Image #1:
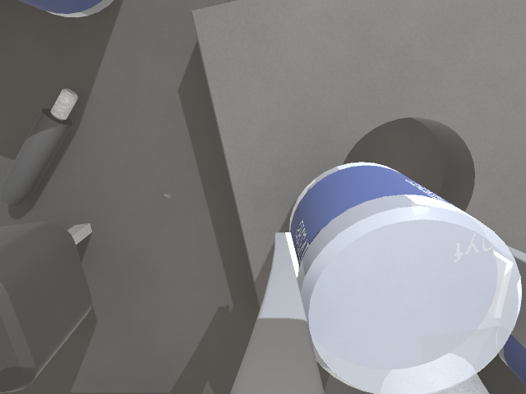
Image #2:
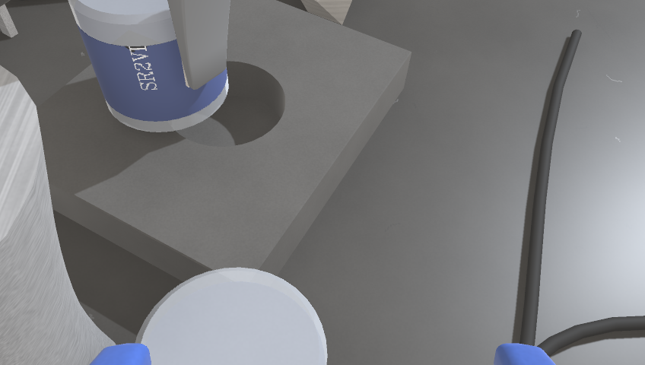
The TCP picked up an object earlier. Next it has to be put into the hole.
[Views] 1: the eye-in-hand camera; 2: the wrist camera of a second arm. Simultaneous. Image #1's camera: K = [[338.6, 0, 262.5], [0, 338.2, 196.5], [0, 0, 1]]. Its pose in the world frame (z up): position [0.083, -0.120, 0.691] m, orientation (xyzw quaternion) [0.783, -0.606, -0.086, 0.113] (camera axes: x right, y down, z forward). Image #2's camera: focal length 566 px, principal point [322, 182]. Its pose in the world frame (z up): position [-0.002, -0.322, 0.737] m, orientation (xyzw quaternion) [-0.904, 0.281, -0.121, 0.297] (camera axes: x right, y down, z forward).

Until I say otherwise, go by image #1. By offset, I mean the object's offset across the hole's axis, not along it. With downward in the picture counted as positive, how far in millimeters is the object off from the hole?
+13.3 mm
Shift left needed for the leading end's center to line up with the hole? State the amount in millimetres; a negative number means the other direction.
-16.8
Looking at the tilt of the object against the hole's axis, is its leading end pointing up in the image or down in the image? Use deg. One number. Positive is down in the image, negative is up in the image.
0
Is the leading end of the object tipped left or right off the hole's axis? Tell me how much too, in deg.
right, 2°
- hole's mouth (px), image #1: [405, 187]
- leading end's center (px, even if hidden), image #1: [355, 226]
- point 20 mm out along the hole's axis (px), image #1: [433, 205]
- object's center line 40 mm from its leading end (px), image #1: [395, 289]
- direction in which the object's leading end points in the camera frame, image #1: [0.03, -0.28, 0.96]
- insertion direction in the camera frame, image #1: [0.00, -0.28, 0.96]
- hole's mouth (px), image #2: [225, 101]
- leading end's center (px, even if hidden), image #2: [169, 92]
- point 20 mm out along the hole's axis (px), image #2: [220, 61]
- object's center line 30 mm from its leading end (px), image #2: [152, 27]
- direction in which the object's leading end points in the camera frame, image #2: [-0.02, 0.62, 0.78]
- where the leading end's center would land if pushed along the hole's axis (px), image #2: [170, 97]
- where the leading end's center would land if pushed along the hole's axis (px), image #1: [353, 223]
